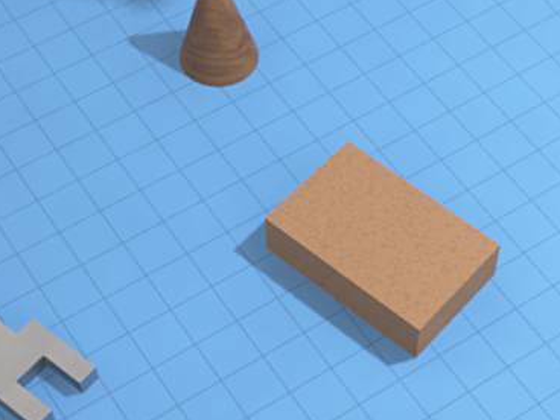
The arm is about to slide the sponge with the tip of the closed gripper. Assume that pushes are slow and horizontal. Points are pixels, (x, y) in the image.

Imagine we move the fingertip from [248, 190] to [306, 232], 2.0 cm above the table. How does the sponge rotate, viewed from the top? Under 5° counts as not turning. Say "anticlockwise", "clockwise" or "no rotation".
anticlockwise
